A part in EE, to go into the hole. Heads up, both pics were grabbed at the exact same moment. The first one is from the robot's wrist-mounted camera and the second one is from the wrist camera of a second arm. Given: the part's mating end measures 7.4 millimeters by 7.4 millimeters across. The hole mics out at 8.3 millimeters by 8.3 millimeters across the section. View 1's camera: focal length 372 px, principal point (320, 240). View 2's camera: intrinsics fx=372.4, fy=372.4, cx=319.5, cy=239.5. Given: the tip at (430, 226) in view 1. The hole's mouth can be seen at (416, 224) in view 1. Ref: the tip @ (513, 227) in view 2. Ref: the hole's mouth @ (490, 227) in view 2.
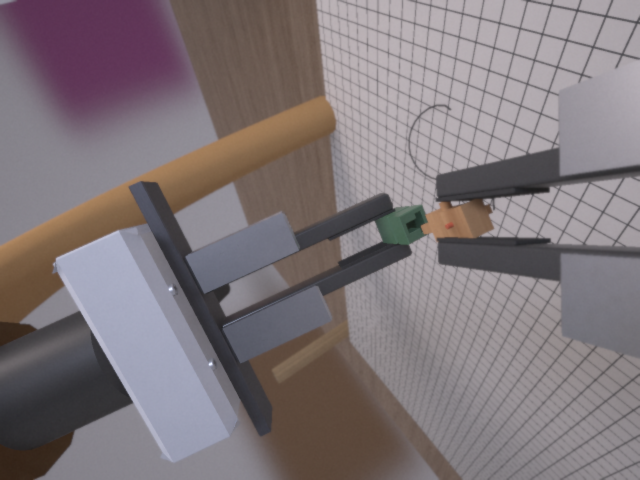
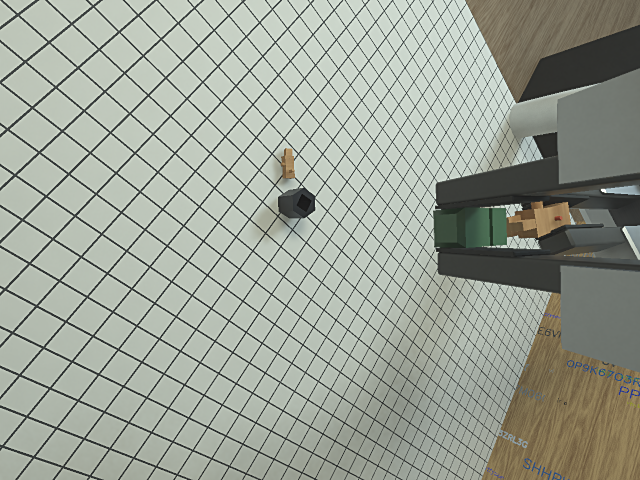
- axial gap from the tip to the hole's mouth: 1.2 cm
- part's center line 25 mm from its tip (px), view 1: (469, 218)
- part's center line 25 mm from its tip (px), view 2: (553, 217)
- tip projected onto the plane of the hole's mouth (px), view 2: (494, 227)
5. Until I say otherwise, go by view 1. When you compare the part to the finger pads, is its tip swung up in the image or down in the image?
down
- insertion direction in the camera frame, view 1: [-0.31, -0.03, 0.95]
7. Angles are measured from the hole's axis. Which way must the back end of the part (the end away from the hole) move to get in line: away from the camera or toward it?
Away from the camera
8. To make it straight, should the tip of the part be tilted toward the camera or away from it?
The tip should be tilted 7° toward the camera.
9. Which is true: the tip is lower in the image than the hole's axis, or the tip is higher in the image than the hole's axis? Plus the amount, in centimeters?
lower, 0.1 cm
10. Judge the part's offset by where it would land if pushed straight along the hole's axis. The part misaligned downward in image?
Yes
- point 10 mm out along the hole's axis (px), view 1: (430, 224)
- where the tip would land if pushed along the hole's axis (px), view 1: (413, 226)
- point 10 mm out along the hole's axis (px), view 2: (506, 226)
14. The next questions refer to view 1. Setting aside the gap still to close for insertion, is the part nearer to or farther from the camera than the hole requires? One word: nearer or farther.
nearer
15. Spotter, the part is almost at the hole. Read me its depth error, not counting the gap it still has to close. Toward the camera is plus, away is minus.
+1 mm
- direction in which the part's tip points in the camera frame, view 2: [-0.87, 0.16, -0.46]
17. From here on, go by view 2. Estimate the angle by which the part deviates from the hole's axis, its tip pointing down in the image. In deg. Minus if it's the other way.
7
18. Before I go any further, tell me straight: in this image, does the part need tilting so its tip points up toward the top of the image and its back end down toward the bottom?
Yes
